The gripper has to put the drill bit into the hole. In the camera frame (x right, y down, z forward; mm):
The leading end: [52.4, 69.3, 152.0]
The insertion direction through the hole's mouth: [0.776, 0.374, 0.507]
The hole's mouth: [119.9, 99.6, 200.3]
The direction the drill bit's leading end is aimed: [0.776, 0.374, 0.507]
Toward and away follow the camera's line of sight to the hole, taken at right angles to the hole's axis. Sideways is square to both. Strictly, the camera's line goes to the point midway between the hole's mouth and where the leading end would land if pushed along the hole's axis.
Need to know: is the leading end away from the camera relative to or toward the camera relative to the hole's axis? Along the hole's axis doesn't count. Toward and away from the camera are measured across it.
toward
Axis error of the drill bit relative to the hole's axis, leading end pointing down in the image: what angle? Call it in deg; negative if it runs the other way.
0.0
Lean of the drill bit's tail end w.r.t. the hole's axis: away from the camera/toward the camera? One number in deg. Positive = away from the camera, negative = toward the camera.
0.0
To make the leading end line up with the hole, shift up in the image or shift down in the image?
up
